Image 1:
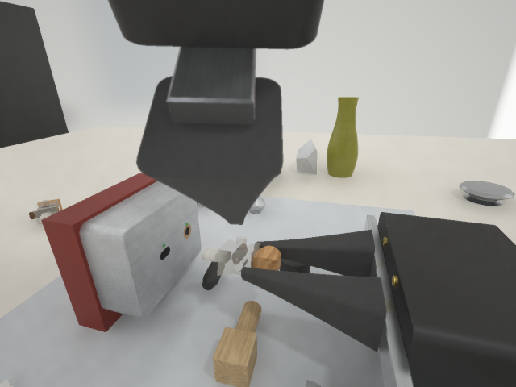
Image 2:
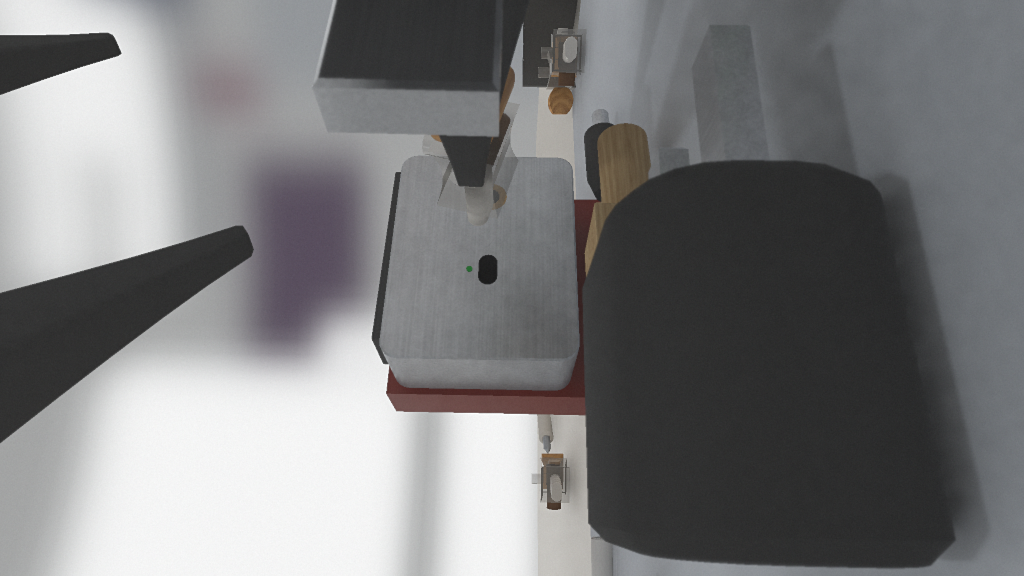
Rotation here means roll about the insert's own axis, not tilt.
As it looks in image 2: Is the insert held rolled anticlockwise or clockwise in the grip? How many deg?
15 degrees clockwise

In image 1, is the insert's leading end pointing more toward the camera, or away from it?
Away

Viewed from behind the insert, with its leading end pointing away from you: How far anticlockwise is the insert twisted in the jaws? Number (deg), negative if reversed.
-15
